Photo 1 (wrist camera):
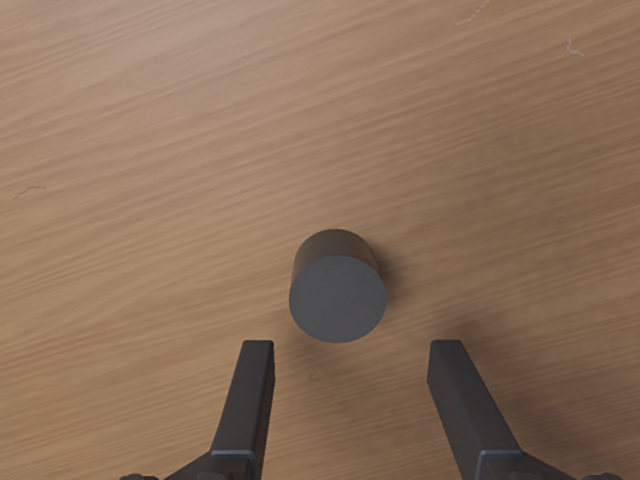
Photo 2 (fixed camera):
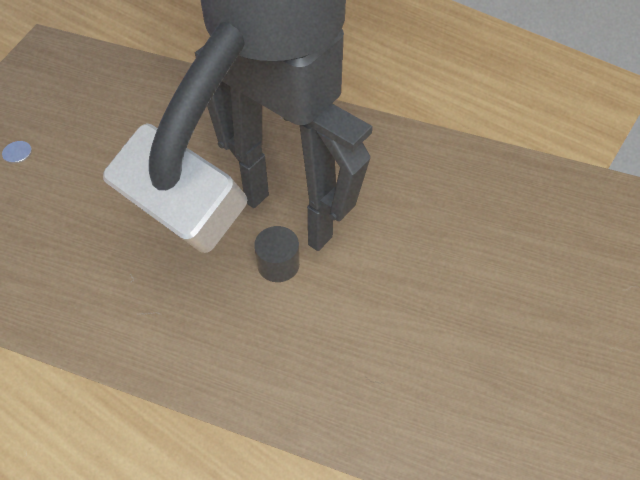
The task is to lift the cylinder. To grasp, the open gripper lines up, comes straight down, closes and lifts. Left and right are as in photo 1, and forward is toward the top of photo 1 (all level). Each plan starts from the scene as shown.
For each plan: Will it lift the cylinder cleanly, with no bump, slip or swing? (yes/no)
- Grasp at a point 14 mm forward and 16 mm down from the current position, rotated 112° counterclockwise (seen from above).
yes
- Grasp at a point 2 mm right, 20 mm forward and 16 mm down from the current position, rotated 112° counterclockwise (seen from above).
yes
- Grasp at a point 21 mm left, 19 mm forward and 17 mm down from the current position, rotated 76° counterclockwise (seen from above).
no
